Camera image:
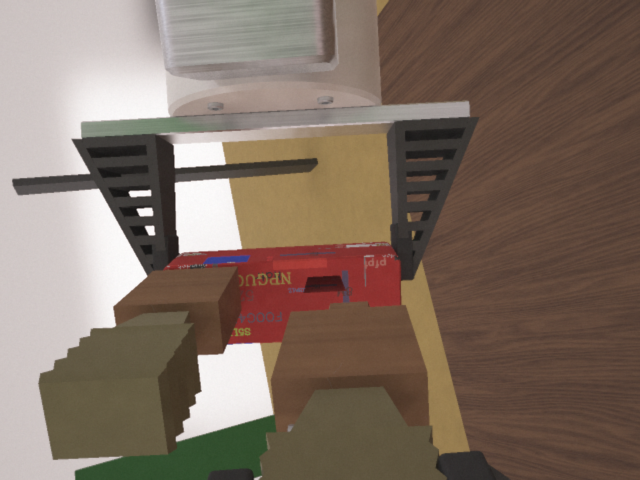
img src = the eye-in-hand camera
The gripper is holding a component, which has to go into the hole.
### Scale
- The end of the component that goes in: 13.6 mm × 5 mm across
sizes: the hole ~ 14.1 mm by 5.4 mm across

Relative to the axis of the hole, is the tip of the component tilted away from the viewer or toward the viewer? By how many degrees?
0°
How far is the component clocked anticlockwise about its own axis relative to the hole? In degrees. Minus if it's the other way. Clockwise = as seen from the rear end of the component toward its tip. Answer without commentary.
2
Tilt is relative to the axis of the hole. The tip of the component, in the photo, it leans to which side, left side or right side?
right
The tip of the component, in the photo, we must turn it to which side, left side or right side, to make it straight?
left
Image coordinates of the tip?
(349, 310)
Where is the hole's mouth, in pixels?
(324, 284)
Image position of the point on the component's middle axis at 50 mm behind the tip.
(351, 411)
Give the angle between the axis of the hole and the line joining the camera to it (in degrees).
18°
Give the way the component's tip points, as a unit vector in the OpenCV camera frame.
[0.05, -0.23, 0.97]
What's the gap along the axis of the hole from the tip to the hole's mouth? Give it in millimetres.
25.5 mm
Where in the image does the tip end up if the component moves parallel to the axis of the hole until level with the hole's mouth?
(344, 282)
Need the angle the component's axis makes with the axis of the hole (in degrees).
3°
